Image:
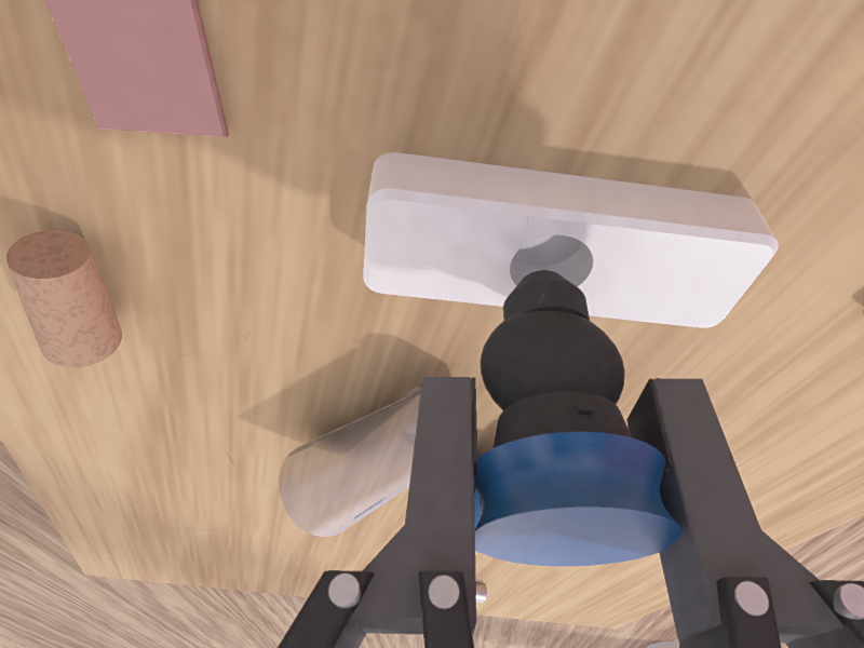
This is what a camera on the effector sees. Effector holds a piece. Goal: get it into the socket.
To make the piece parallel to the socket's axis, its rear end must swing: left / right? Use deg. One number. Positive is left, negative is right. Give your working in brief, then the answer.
Leading end at [541, 285]
50 mm back along its center line: [566, 489]
If it were straight, that would be at [571, 480]
The difference has a component of 6.4 px left
At about 5.58 px/mm, that's 6.4 / 5.58 = 1.1 mm
Its rear end leans asin(1.1 / 50) = 1° that way, so its leading end points right
Answer: -1

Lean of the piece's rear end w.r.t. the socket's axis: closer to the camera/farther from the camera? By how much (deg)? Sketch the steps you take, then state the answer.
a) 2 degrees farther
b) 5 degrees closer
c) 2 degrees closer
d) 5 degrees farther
If it were straight, the piece would be seen about 45° from end-on
It's seen about 50° from end-on
Its rear end leans 50 - 45 = 5° farther from the camera, so its leading end points closer to the camera
Answer: d

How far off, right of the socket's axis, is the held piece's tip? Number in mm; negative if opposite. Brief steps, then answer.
Leading end at [541, 285], socket at [551, 267]
Gap along the axis ≈ 1.6 mm
Pushed straight in, it lands at [540, 280]
Its miss has a component of 12.2 px left
Scale that way ≈ 4.29 px/mm
Offset = 12.2 / 4.29 = 2.8 mm
Answer: -2.8

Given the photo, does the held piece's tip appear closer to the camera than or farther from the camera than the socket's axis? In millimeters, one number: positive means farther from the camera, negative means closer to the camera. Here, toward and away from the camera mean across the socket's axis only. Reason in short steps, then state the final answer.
Leading end at [541, 285], socket at [551, 267]
Gap along the axis ≈ 1.6 mm
Pushed straight in, it lands at [540, 280]
Its miss has a component of 11.3 px farther from the camera
Scale that way ≈ 3.01 px/mm
Offset = 11.3 / 3.01 = 3.8 mm
Answer: +3.8
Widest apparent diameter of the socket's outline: 84 px
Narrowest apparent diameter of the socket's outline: 60 px
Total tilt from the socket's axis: 5 degrees
